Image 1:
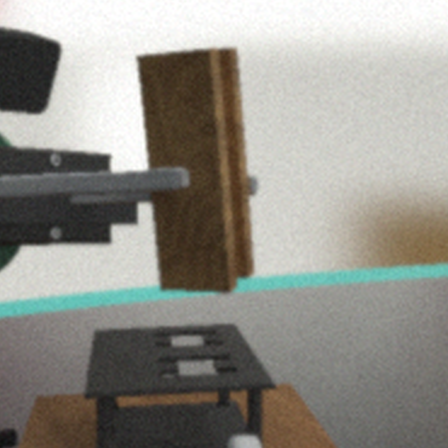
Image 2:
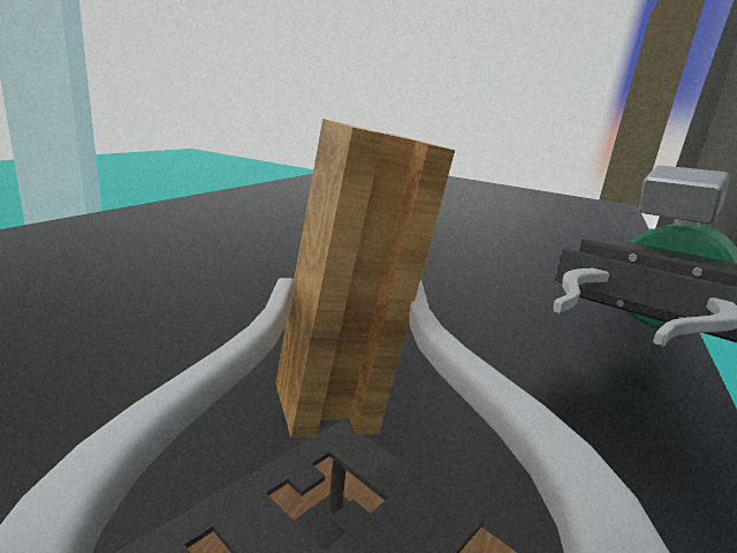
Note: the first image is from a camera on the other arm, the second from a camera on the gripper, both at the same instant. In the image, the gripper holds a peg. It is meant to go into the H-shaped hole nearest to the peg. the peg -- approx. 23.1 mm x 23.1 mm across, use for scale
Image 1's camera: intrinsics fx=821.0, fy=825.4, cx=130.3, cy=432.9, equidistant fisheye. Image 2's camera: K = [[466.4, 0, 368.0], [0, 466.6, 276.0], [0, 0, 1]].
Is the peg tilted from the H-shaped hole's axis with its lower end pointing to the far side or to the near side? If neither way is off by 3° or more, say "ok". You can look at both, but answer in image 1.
Far side
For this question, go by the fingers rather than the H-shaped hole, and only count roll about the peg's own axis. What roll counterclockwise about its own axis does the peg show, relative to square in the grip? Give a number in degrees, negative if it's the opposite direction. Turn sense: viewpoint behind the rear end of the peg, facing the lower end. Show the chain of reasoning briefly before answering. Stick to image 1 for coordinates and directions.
Across its lower end, its midline runs from [175, 280] to [242, 282]
Square in the fingers, that would run from [181, 277] to [236, 286]
So it's rolled about 20° counterclockwise
=> +20
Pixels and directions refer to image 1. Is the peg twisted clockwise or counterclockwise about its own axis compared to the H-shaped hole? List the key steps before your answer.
Across its lower end, its midline runs from [175, 280] to [242, 282]
Matched to the H-shaped hole, that would run from [172, 285] to [244, 278]
So it's rolled about 28° clockwise
=> Clockwise
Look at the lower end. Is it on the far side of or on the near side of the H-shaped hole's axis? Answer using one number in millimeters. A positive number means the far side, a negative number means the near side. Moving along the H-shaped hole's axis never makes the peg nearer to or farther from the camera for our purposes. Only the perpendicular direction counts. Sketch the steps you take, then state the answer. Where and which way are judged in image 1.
Image 1: lower end at [208, 281], H-shaped hole at [196, 364]
Image 2: lower end at [324, 407], H-shaped hole at [327, 495]
Let g be the gap along the axis, d the offset away from image 1's camera, and s the offset to the right in image 1
s ≈ 4.5 mm
In image 1 it looks 26.0 mm out along the axis: 0.97 g + 0.24 d = 26.0
In image 2 it looks -2.7 mm across the axis (right is positive): -0.75 d - 0.66 s = -2.7
Solving: g = 26.9 mm, d = -0.4 mm
=> -0.4
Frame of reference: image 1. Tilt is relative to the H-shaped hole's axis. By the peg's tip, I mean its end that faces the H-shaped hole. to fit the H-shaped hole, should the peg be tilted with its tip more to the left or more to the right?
left
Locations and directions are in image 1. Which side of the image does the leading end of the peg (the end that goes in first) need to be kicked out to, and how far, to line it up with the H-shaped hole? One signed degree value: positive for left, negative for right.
3°
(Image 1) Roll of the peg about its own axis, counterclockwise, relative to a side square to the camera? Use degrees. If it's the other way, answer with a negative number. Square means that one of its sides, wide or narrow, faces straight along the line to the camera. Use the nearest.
-23
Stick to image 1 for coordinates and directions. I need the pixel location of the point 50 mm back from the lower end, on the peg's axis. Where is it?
[194, 123]
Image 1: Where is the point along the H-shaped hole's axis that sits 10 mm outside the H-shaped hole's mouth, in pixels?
[195, 334]
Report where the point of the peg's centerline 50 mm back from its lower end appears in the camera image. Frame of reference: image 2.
[364, 229]
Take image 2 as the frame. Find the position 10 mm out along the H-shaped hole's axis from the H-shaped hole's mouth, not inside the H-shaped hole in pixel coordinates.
[329, 467]
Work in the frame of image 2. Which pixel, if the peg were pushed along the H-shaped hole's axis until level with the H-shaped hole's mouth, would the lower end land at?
[319, 484]
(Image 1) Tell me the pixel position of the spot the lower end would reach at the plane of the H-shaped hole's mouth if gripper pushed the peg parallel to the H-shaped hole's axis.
[210, 364]
